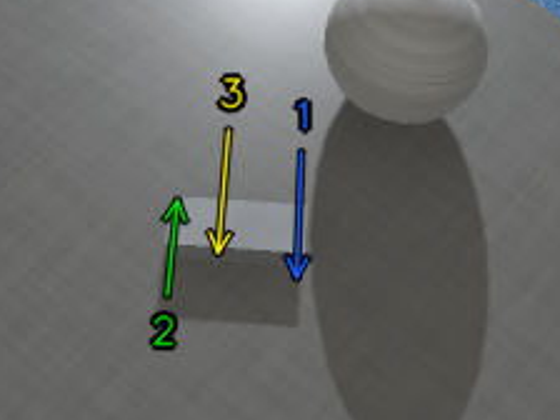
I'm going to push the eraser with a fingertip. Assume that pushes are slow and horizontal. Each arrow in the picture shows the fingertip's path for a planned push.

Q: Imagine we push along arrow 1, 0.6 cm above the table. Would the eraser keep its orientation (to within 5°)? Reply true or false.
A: false

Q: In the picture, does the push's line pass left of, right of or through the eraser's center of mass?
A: Right of it

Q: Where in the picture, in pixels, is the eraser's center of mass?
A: (236, 230)
